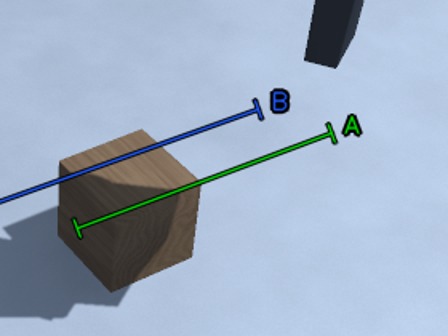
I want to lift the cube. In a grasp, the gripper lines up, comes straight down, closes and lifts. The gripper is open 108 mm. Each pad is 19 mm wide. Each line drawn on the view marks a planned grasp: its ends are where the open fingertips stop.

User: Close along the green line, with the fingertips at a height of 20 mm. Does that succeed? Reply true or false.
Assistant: true
